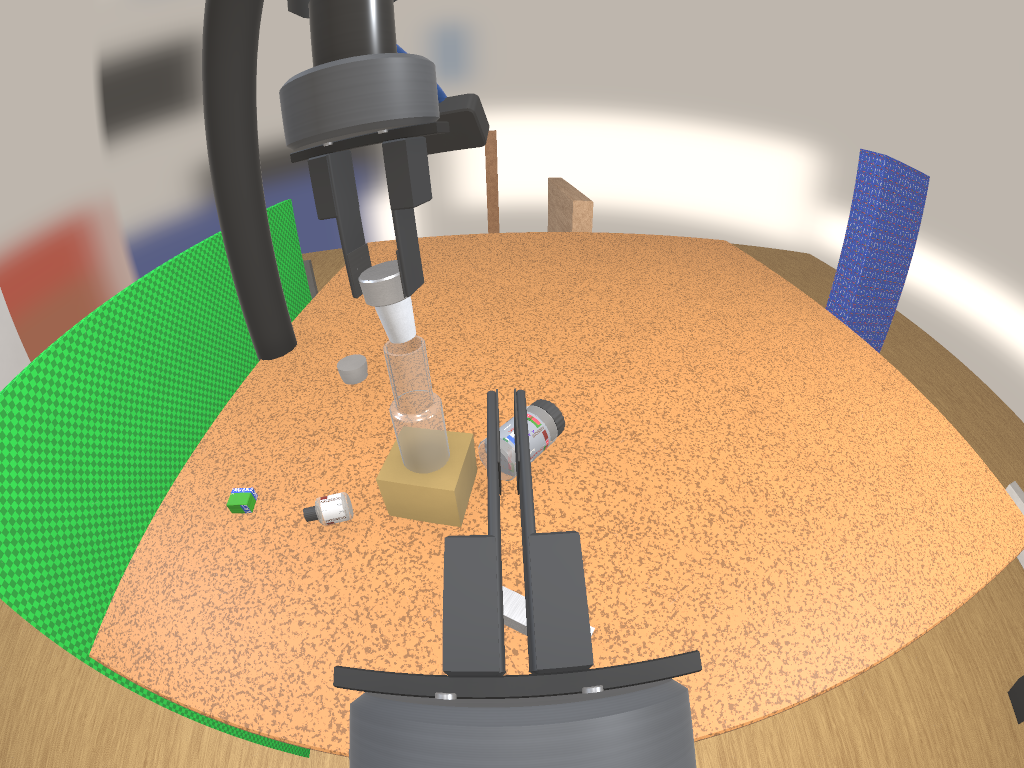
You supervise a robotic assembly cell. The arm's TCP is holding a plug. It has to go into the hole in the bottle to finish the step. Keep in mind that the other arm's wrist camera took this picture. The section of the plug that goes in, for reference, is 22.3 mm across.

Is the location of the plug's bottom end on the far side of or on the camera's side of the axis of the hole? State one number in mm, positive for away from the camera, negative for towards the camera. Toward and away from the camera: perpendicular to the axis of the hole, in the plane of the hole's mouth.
0.3
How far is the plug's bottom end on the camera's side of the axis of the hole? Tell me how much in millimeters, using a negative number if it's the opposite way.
-0.3
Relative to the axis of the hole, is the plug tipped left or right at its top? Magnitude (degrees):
6° left
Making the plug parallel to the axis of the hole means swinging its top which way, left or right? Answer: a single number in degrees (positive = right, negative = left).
6
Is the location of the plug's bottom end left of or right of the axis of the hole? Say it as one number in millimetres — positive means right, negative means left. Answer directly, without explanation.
0.2
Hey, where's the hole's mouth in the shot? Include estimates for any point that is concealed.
x=404, y=344
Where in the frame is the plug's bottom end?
x=402, y=335
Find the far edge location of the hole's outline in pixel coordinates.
x=402, y=336
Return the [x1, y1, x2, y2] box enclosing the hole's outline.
[386, 336, 421, 354]
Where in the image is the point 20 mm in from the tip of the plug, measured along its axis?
x=394, y=307
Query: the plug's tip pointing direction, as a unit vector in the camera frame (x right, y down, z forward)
[0.12, 0.78, 0.61]
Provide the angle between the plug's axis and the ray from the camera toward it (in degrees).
63
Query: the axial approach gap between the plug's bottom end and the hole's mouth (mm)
6.3
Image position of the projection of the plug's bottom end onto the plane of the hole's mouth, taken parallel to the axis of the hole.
x=404, y=344
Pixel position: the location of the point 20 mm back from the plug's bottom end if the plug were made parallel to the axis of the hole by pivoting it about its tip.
x=397, y=306
